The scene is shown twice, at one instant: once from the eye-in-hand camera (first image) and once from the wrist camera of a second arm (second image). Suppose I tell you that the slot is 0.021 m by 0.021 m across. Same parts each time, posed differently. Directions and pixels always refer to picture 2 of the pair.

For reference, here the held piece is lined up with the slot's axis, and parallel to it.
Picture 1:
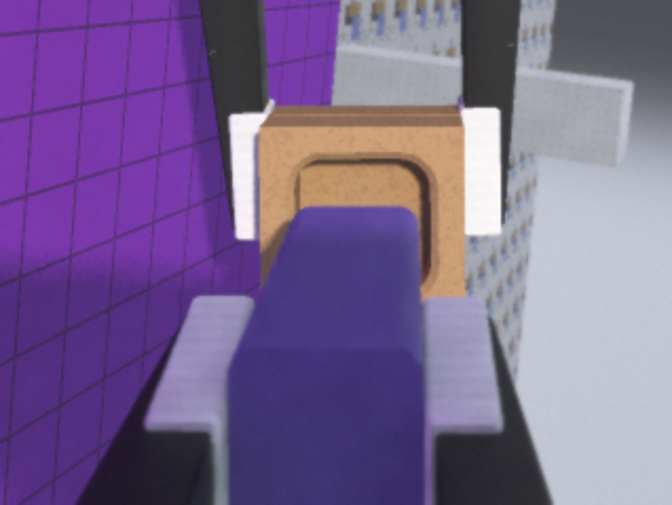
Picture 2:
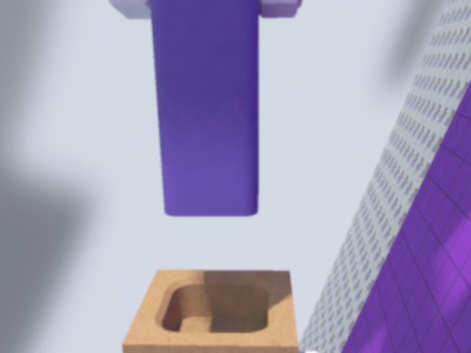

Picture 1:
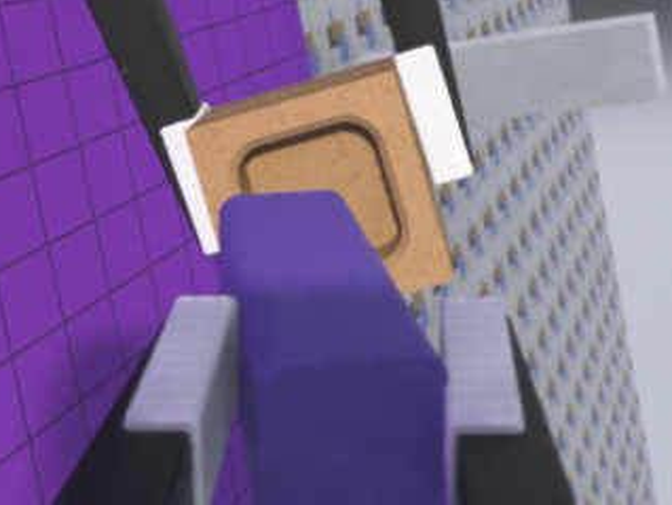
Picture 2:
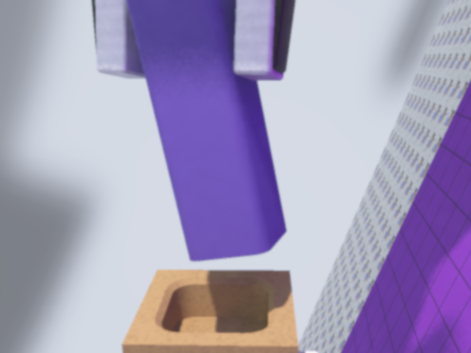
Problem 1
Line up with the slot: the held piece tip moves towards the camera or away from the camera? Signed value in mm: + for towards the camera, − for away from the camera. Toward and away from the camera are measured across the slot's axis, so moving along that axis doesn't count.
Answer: 2.3
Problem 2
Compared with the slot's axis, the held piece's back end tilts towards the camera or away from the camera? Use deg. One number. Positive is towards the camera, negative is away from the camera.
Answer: -8.2
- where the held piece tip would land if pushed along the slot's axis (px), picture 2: [240, 296]

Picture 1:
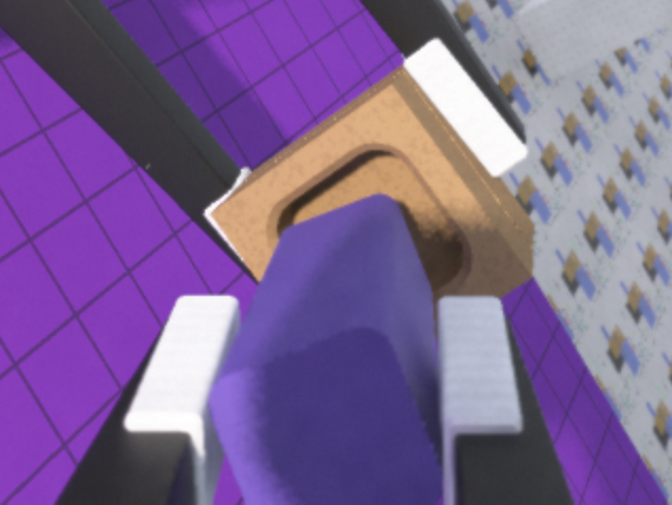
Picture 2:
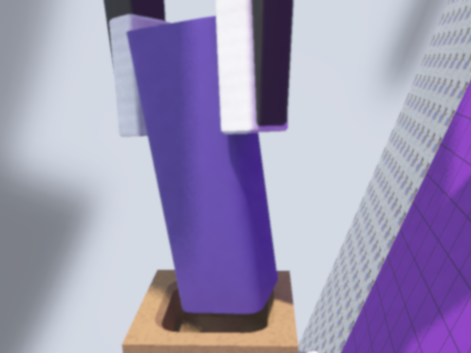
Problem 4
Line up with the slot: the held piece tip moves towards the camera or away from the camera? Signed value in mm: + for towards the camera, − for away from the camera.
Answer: 1.2
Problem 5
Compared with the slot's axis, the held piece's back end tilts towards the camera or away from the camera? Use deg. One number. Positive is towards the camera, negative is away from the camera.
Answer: -2.0
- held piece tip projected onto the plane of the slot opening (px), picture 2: [232, 298]

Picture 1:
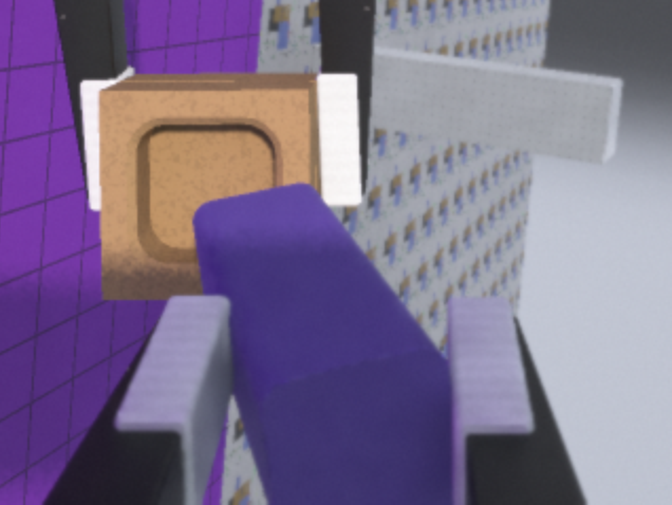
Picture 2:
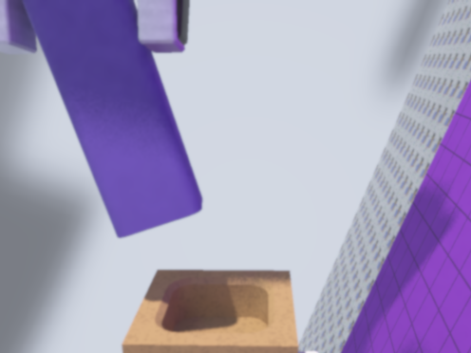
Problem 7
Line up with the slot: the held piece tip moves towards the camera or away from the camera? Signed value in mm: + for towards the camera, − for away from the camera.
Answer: 5.5
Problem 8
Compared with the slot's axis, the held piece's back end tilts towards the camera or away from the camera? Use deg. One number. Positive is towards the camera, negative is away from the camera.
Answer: -7.4
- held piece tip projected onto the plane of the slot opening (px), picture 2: [168, 293]

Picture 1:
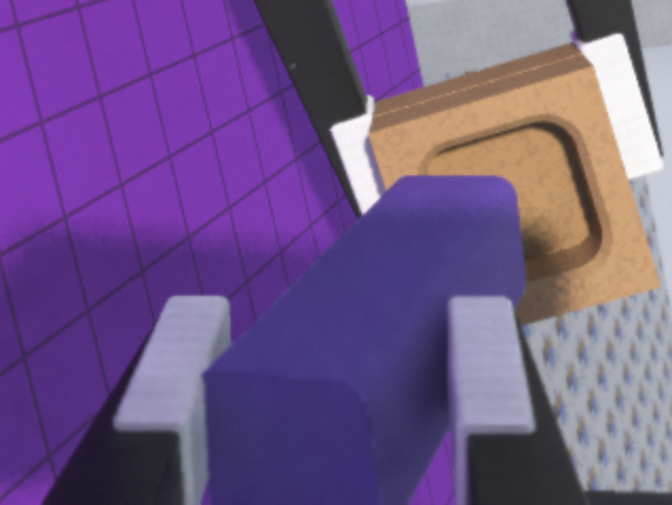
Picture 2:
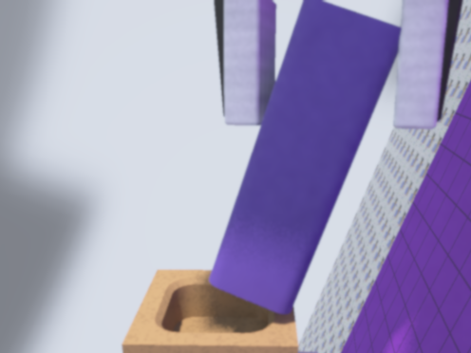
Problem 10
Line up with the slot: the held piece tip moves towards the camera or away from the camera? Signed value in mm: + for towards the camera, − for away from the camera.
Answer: -0.4
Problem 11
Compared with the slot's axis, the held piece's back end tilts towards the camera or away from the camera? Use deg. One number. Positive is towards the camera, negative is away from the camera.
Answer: 1.2
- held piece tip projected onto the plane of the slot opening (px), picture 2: [255, 302]
